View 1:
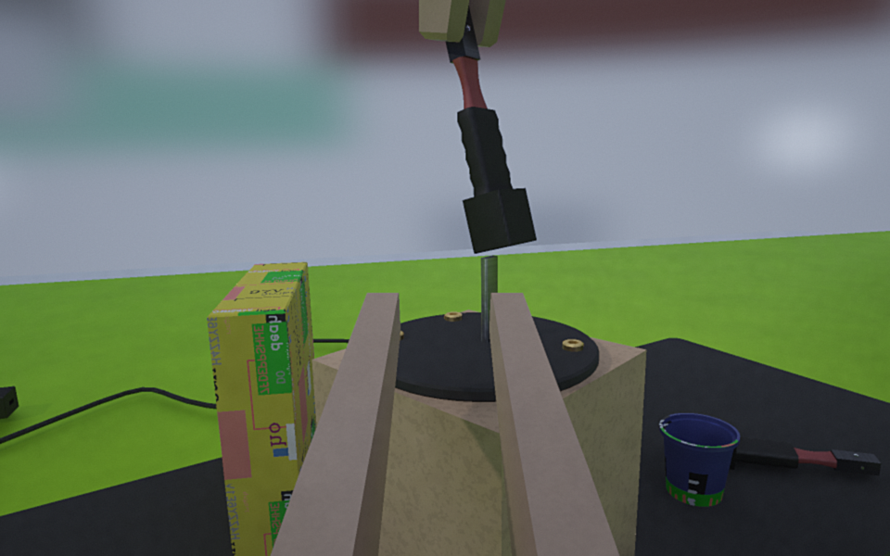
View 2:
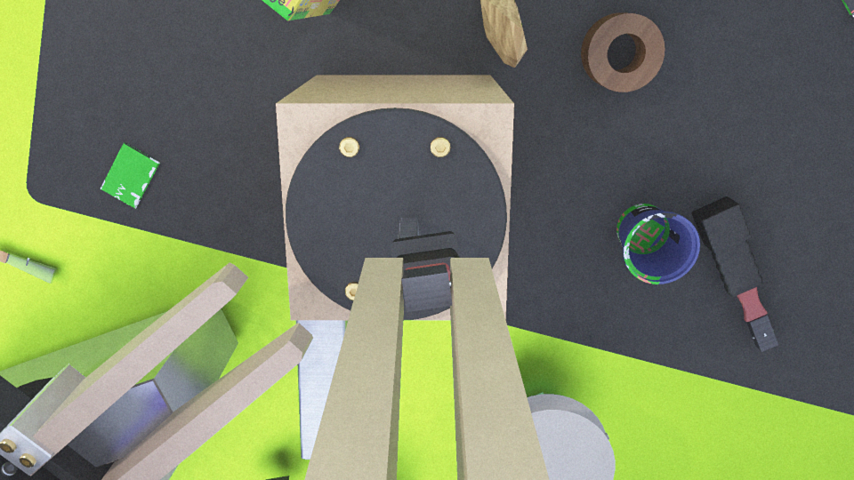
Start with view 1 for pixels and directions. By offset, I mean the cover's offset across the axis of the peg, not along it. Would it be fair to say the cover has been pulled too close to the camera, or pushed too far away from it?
pushed
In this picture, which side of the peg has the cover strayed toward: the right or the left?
It has strayed toward the right.
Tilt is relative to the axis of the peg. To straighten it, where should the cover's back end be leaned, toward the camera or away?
It should be leaned toward the camera.
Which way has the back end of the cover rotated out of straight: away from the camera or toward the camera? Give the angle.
Away from the camera, 10°
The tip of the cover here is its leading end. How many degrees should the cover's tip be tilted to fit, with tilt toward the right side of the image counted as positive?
-12°
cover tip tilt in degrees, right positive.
12
